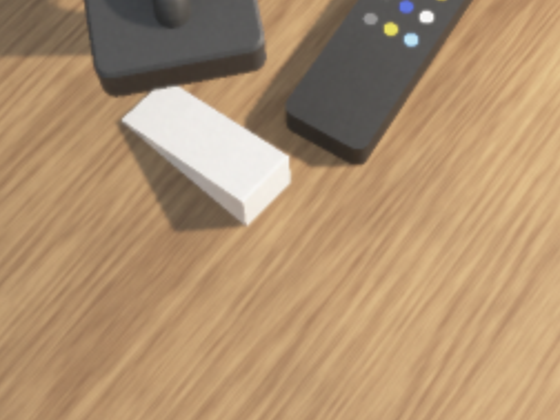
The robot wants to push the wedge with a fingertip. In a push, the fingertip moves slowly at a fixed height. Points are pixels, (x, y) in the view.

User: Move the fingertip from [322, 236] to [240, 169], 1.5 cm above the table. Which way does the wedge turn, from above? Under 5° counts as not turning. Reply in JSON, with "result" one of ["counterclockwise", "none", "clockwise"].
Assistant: {"result": "none"}
